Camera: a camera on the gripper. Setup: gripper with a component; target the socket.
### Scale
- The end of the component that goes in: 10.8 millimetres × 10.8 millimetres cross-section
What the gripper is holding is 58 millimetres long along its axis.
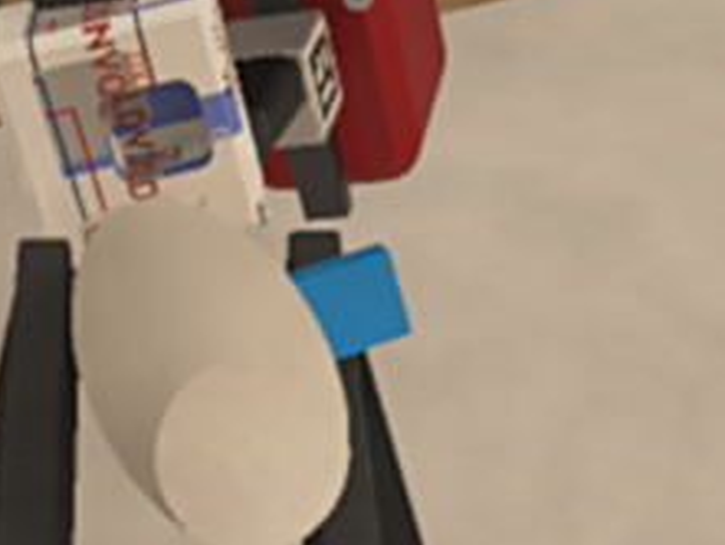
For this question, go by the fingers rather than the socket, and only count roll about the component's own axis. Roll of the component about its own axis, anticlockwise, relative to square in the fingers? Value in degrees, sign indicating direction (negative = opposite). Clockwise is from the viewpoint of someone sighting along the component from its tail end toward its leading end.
15
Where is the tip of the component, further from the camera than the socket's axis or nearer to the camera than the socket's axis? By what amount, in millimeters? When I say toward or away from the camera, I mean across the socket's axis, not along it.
Further, 0.6 mm
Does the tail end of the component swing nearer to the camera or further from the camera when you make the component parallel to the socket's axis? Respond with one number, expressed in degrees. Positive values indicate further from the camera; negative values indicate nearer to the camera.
15
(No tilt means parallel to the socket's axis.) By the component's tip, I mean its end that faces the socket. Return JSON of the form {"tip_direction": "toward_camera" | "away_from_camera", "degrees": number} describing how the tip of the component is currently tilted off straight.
{"tip_direction": "away_from_camera", "degrees": 15}
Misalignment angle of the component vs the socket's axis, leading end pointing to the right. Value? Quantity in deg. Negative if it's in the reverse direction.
-8
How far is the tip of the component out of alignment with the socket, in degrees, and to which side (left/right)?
8 degrees, left
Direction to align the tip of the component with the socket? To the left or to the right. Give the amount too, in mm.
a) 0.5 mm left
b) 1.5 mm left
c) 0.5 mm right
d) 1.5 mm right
d
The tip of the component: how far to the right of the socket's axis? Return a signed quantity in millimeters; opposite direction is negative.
-1.5
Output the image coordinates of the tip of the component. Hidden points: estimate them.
(141, 251)
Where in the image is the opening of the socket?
(156, 132)
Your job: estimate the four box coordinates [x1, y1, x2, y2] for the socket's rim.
[93, 75, 217, 188]
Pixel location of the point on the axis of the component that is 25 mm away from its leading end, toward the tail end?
(178, 318)
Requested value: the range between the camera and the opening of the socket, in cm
18.0 cm
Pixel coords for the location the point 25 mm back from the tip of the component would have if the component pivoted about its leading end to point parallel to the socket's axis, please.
(139, 389)
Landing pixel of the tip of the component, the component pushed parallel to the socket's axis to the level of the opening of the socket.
(143, 137)
